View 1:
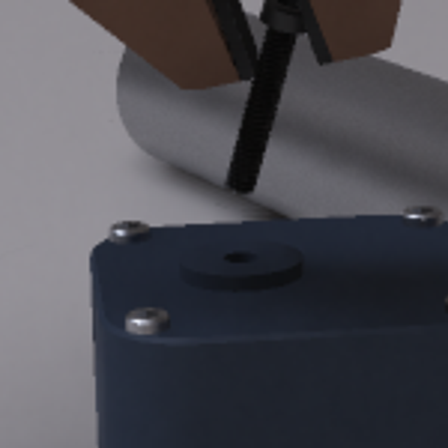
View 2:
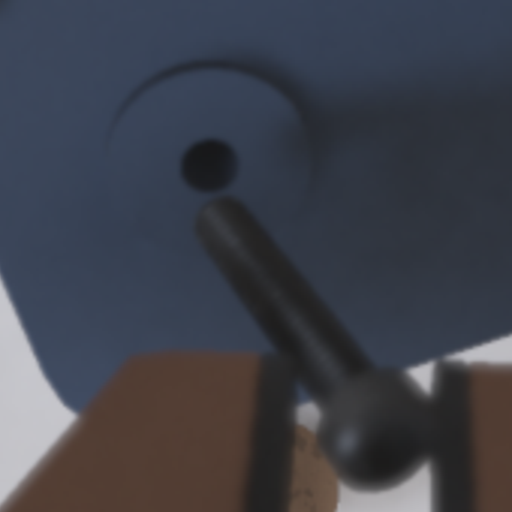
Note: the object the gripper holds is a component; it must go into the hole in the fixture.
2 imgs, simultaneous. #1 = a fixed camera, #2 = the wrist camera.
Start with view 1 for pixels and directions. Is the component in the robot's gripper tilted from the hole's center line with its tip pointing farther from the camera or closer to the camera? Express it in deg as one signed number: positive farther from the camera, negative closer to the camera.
8
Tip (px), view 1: (239, 187)
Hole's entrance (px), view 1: (240, 257)
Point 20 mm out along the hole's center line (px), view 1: (237, 98)
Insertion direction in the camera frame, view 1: [0.04, 0.90, 0.42]
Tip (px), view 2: (219, 220)
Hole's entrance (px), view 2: (210, 166)
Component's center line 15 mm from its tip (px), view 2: (315, 345)
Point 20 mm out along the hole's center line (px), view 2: (234, 304)
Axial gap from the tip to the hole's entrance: 9 mm
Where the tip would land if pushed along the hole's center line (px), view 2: (210, 166)
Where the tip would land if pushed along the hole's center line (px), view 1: (240, 257)

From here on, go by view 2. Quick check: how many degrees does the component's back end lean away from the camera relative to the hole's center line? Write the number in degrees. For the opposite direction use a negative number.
7

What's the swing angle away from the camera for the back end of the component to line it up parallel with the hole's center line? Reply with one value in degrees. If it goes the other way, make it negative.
-7
